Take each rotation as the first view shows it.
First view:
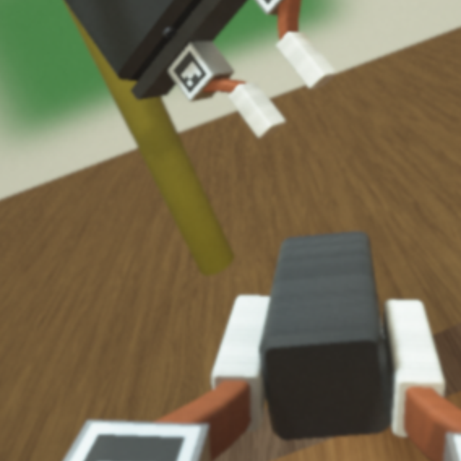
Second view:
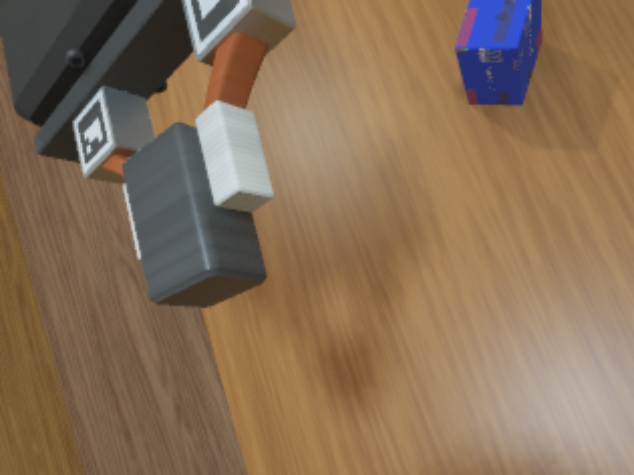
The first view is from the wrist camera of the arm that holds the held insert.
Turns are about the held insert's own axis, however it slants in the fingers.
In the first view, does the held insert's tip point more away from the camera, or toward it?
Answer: away
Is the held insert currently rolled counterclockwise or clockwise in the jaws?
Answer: counterclockwise
